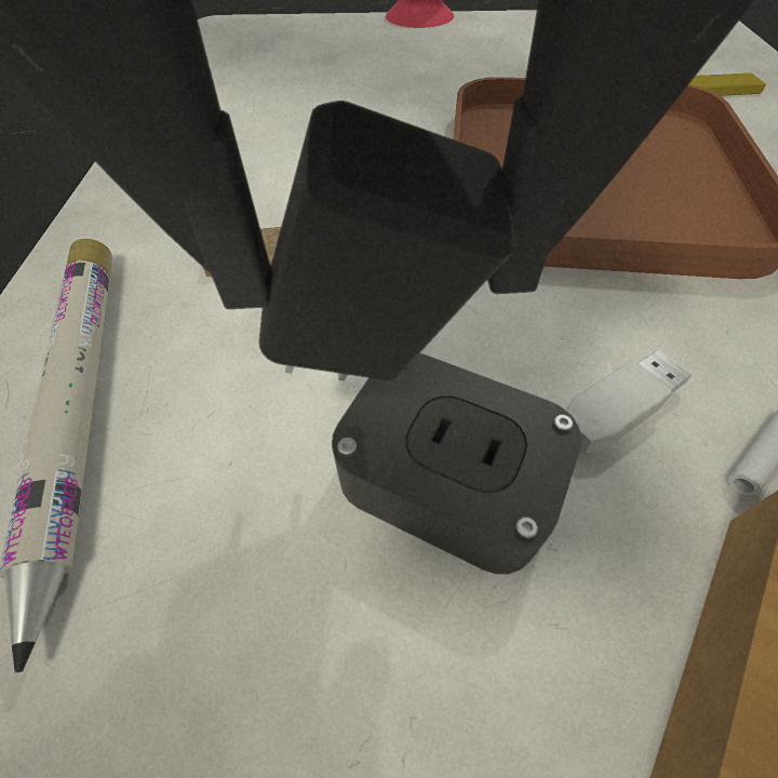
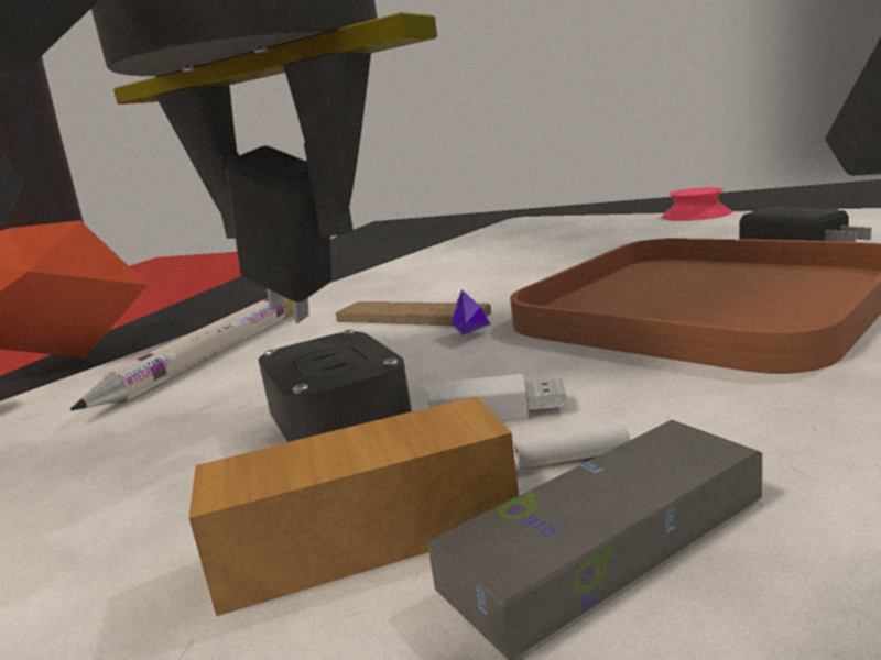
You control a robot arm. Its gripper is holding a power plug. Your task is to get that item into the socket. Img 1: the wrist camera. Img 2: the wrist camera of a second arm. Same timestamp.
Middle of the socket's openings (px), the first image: (466, 440)
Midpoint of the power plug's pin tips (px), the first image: (315, 366)
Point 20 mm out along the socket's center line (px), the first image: (477, 391)
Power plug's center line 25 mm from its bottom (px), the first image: (346, 310)
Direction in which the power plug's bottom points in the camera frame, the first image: [-0.37, 0.40, 0.84]
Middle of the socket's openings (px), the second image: (329, 361)
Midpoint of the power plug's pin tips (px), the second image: (289, 313)
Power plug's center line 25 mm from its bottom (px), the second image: (284, 257)
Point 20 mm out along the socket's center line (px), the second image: (317, 303)
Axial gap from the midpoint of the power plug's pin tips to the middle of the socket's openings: 9.4 mm
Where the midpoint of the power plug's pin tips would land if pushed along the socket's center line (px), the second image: (294, 336)
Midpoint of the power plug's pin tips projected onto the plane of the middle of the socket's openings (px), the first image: (320, 389)
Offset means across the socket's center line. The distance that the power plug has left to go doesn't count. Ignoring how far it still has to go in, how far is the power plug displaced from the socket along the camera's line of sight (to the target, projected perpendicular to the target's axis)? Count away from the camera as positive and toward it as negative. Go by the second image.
+37.7 mm
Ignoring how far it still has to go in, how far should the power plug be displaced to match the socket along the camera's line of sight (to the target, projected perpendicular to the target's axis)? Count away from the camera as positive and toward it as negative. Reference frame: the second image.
-37.7 mm
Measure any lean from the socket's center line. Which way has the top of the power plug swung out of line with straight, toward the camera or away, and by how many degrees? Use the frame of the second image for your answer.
Toward the camera, 24.4°
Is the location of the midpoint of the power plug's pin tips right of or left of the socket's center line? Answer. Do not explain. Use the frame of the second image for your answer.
Left
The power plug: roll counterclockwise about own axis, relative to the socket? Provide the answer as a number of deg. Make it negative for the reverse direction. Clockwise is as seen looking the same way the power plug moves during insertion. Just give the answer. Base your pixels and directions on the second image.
30.8
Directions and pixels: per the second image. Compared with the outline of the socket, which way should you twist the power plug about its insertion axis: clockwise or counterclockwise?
Twist it clockwise.
